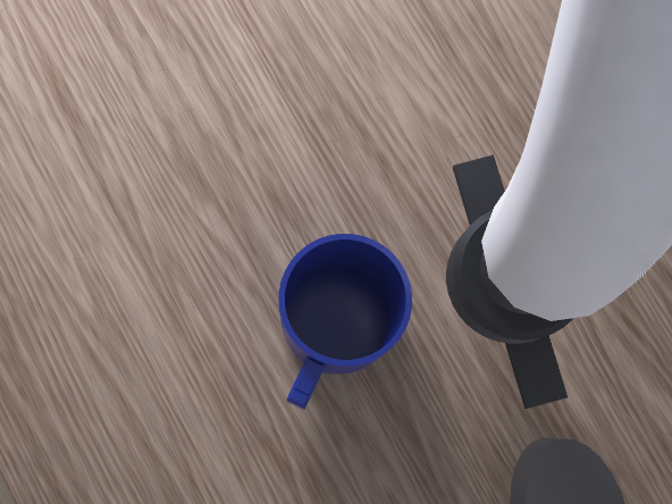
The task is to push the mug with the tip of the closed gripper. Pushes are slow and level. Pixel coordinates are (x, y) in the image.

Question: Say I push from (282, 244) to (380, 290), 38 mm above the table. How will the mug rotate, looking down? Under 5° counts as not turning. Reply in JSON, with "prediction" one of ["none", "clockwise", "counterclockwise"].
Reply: {"prediction": "clockwise"}
